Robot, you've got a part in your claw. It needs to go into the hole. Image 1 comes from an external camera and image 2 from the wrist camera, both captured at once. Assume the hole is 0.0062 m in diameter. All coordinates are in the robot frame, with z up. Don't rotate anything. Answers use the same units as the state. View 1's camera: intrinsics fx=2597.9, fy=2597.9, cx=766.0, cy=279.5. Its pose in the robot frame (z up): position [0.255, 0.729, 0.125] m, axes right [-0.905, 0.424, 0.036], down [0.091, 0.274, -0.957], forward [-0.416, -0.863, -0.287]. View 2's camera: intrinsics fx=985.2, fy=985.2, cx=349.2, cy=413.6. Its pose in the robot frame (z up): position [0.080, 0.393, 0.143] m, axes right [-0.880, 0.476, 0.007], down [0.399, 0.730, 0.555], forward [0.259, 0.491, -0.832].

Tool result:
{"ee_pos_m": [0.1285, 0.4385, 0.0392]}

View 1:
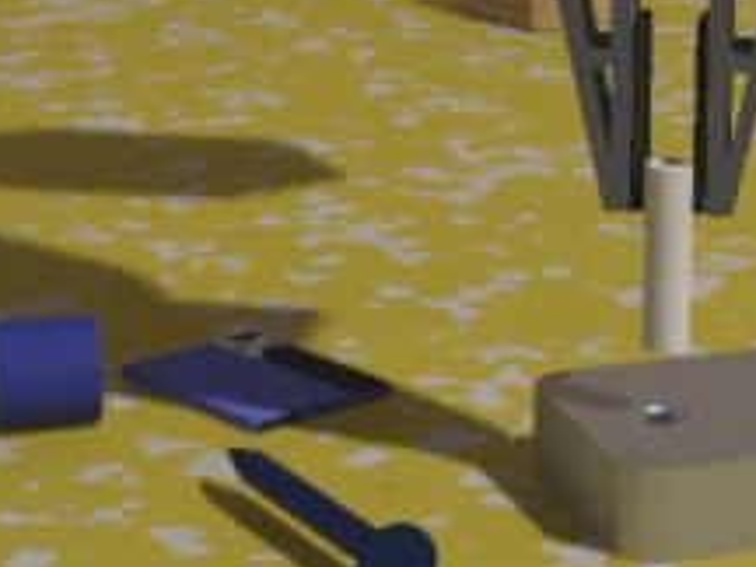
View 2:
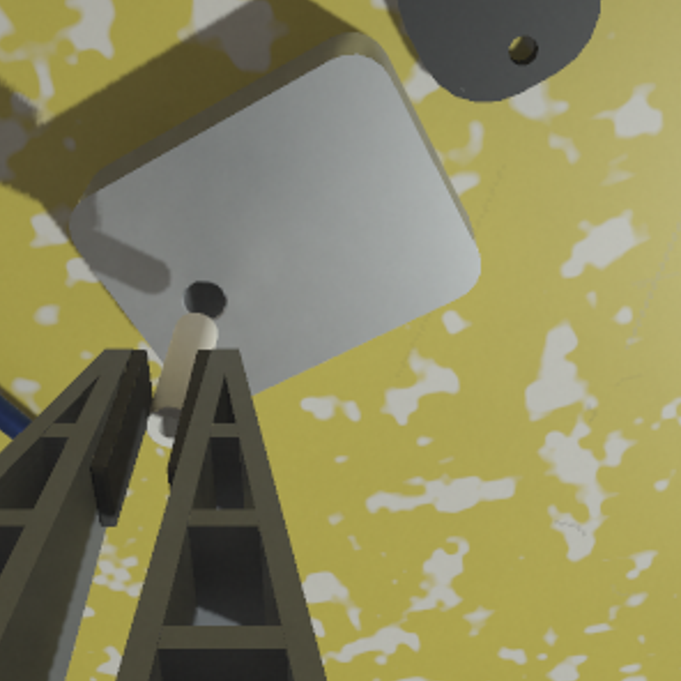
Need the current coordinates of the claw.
[0.1285, 0.4385, 0.0392]
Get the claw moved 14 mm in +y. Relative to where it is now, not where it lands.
[0.0000, 0.0140, 0.0000]
